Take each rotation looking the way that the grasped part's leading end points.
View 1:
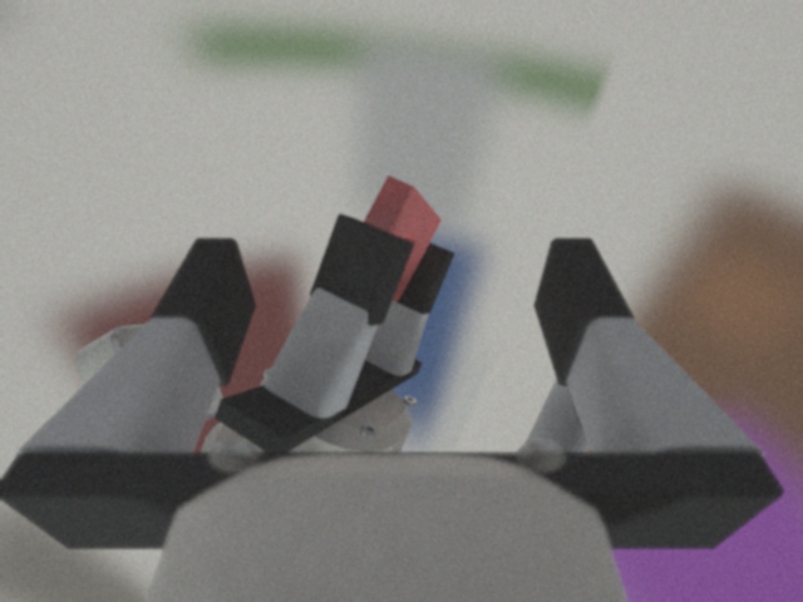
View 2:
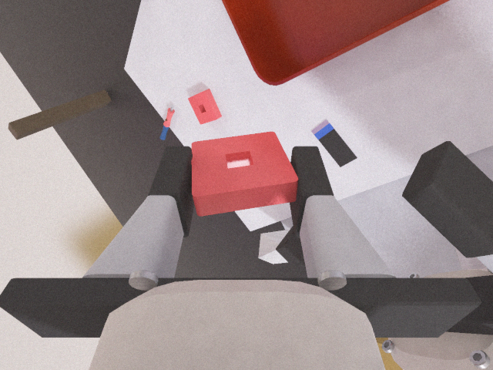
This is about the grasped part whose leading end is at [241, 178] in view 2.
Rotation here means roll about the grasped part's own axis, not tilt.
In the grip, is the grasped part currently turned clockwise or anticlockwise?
anticlockwise
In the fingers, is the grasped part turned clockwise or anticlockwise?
anticlockwise
